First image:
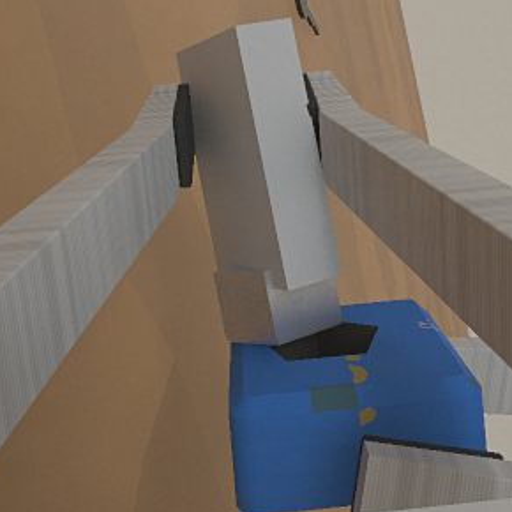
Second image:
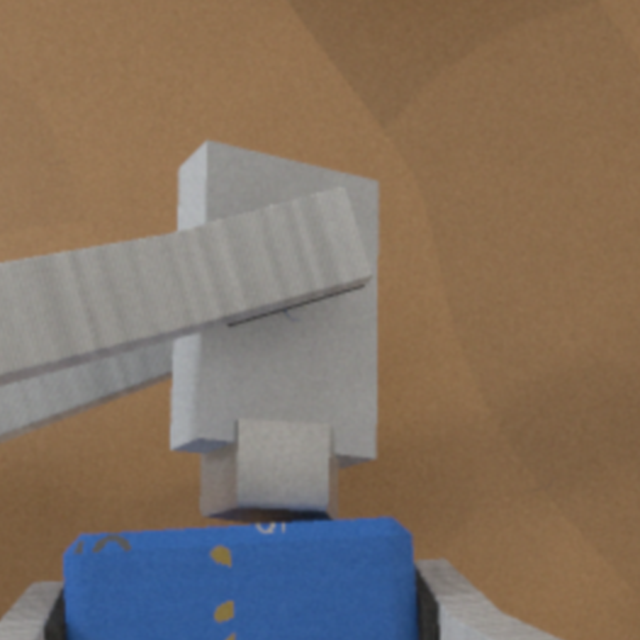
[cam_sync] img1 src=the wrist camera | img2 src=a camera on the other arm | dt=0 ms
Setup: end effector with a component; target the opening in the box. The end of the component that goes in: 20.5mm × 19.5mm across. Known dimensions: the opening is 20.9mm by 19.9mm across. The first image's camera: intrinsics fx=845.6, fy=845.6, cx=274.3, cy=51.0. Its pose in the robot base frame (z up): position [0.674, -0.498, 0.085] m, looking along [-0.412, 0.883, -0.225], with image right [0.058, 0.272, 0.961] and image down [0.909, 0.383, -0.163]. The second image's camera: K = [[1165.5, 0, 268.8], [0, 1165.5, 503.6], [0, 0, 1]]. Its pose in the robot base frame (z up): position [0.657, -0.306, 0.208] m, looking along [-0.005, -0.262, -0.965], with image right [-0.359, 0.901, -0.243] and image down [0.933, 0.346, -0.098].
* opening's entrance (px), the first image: (321, 338)
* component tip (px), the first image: (287, 327)
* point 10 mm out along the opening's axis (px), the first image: (316, 280)
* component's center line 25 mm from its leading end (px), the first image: (259, 185)
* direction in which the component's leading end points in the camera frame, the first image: [0.20, 0.98, -0.08]
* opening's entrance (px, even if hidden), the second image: (251, 526)
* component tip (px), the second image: (272, 516)
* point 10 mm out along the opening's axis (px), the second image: (247, 454)
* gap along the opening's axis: 1.3 mm
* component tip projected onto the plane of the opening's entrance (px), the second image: (273, 526)
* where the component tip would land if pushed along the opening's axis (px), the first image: (288, 335)

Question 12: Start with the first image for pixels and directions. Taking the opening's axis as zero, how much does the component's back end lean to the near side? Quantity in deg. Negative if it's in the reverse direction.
-4

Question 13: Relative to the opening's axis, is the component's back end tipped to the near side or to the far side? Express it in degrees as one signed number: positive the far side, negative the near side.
4

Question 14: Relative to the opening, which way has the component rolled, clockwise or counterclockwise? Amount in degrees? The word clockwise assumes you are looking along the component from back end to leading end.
25 degrees counterclockwise

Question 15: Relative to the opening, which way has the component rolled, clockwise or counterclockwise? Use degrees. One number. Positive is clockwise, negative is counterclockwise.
-25

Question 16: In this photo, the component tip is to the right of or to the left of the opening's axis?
left

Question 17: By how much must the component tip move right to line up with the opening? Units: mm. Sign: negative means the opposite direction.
5.6

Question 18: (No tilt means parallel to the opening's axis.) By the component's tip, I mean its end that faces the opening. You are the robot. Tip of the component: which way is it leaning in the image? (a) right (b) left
a

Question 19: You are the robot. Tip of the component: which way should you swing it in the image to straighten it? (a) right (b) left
b

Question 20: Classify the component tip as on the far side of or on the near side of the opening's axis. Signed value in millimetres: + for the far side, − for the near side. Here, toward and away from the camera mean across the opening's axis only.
3.0

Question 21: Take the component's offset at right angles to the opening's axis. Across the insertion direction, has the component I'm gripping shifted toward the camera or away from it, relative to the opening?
It has shifted away from the camera.

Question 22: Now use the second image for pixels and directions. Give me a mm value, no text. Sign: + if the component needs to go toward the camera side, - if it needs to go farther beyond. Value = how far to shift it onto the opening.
5.6

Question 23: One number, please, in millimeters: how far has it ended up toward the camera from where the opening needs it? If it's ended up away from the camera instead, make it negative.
-5.6 mm

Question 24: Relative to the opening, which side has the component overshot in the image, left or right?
Right

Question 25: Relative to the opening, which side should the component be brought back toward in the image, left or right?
Left
